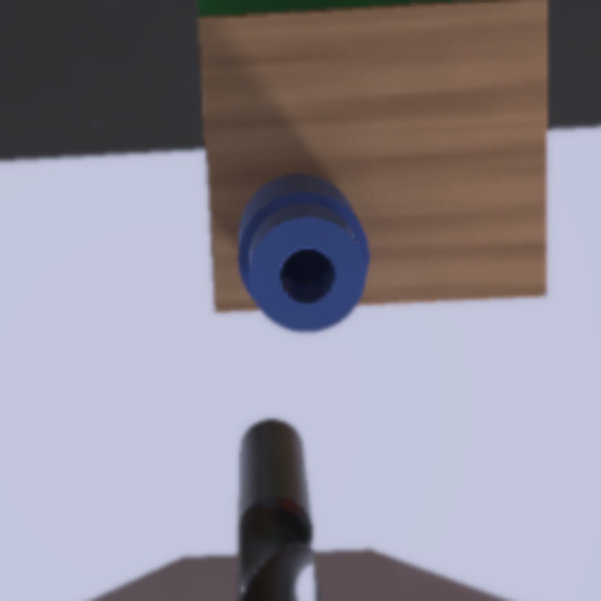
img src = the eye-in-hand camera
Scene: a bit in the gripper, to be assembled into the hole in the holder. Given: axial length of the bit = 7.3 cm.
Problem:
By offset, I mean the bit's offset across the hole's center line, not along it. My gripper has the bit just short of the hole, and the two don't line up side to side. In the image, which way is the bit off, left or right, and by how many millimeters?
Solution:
Left, 7.0 mm
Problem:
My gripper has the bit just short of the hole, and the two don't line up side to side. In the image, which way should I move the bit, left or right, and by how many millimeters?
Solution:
Right, 7.0 mm
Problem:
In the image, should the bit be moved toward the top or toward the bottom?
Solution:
Top
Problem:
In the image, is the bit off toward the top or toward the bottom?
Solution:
Bottom
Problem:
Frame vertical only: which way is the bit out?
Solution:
Toward the bottom
